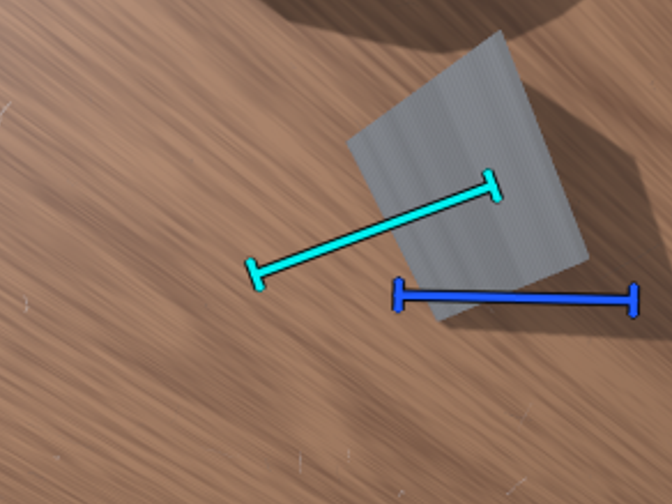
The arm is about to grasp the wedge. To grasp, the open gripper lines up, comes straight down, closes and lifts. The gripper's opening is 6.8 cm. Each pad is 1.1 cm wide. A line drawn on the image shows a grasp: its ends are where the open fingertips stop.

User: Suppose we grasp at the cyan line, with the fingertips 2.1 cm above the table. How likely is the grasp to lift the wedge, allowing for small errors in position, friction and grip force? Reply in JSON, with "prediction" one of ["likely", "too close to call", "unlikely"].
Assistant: {"prediction": "unlikely"}
